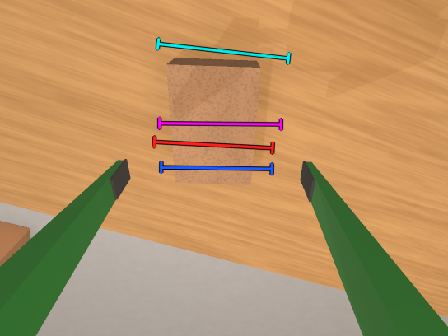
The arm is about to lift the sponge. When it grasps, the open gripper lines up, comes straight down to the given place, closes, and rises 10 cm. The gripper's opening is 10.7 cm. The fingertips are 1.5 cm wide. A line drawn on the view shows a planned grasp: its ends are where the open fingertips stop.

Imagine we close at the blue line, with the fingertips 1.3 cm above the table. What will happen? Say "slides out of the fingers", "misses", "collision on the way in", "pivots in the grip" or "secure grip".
secure grip
